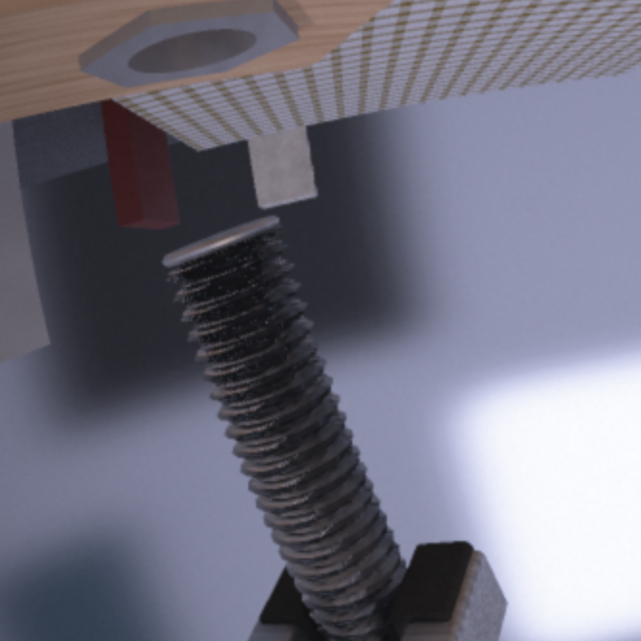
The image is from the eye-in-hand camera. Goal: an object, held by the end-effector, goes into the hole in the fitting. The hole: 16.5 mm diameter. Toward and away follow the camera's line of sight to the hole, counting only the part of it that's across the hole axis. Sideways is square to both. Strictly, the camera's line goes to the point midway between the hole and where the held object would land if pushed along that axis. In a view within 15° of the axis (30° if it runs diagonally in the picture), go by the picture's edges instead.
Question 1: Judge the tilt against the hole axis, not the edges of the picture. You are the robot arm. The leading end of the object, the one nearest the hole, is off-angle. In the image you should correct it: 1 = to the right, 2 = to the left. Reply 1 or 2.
1

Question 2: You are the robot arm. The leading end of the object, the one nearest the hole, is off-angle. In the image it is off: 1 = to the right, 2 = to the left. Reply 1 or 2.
2

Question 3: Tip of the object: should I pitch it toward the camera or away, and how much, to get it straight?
Away, 5°

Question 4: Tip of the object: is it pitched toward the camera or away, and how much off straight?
Toward, 5°

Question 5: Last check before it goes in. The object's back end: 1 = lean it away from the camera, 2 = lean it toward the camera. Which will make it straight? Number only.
2
